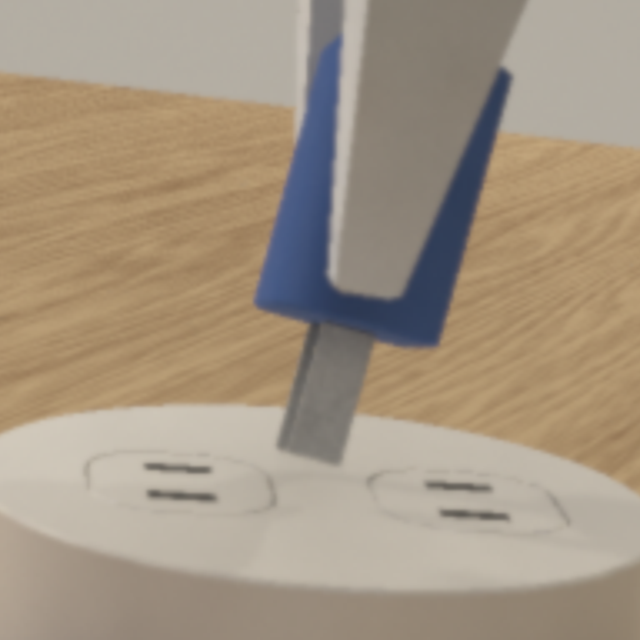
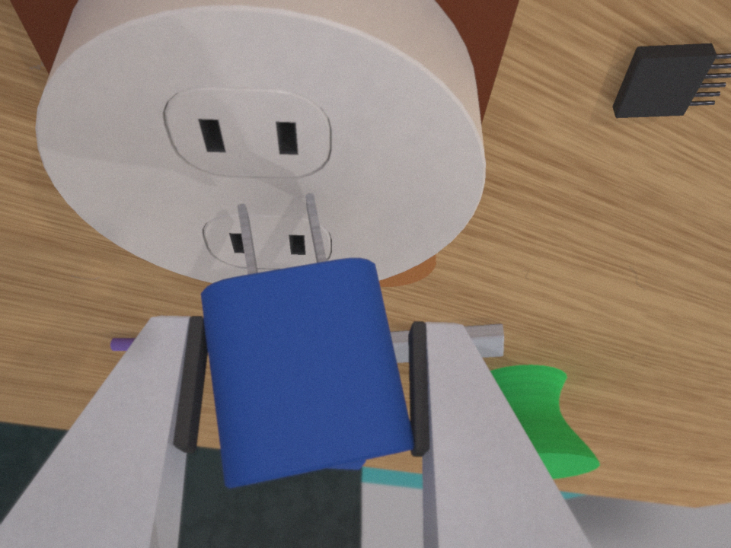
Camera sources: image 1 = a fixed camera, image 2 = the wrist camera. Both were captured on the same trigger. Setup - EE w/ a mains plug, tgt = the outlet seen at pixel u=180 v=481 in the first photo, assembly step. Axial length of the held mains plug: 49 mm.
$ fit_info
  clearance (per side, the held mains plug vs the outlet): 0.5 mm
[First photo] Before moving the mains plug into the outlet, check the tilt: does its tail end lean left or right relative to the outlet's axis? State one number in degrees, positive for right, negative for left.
10.1

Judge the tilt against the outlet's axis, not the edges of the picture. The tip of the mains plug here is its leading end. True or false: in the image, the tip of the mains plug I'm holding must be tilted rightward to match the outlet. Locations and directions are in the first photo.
True

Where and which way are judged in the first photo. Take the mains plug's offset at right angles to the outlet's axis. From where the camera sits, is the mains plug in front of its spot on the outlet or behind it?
behind

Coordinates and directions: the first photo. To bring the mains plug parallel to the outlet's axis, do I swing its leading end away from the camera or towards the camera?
away

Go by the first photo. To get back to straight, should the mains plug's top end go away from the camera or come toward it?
Toward
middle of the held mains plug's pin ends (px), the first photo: (306, 458)
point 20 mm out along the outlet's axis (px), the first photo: (193, 316)
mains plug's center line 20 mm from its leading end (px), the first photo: (351, 295)
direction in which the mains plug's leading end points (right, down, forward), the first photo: [-0.26, 0.96, 0.06]
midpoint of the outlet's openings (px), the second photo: (249, 137)
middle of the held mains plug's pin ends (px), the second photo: (276, 204)
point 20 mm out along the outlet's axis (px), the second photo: (237, 235)
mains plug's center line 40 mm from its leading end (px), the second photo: (313, 415)
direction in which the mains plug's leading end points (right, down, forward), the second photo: [-0.20, -0.94, 0.29]
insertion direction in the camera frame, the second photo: [0.01, -0.87, 0.49]
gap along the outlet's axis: 3 mm
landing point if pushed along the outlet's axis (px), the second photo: (277, 192)
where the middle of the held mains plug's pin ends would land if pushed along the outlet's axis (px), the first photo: (304, 482)

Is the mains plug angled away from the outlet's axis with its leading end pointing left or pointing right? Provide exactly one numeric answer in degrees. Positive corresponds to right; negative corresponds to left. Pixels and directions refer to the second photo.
-14.0

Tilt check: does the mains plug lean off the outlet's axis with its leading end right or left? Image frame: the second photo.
left
